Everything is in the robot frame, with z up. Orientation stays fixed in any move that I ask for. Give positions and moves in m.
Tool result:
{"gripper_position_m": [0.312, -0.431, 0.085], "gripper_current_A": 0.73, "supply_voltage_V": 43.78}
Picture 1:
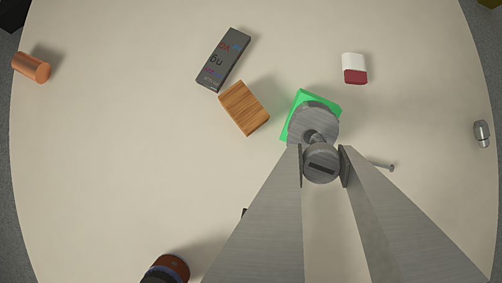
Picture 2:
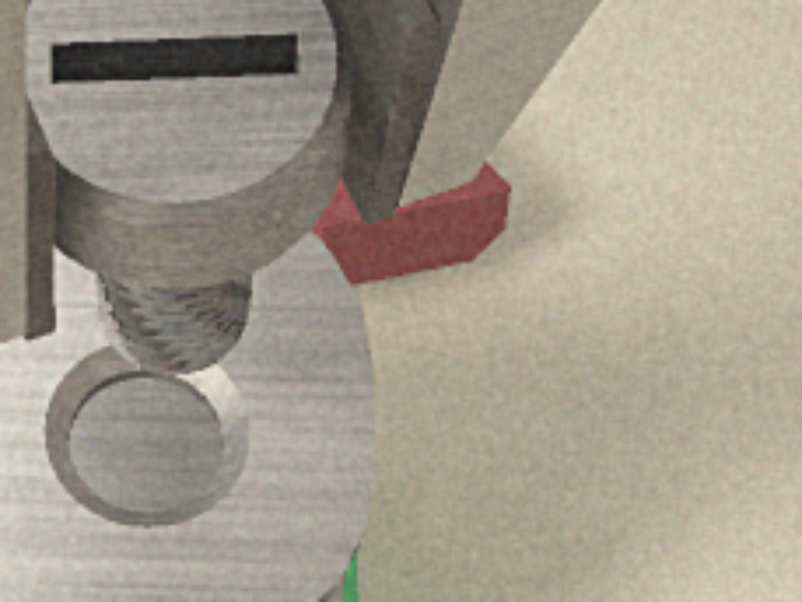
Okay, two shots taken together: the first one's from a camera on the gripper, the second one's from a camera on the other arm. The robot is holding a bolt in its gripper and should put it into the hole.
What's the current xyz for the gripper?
[0.312, -0.431, 0.085]
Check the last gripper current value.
0.73 A
